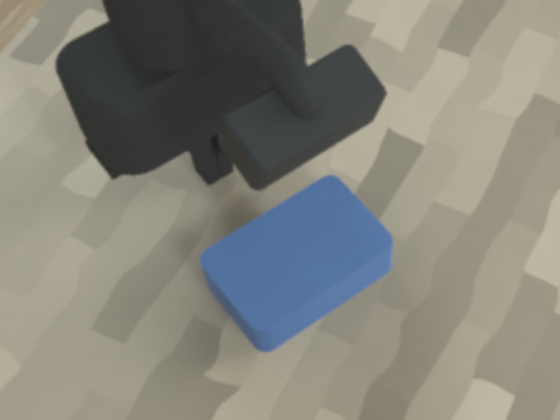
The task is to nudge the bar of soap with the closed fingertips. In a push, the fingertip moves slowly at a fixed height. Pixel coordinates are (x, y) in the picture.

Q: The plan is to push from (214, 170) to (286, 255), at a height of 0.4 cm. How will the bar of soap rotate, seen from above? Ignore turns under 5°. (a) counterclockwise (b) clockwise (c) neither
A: c
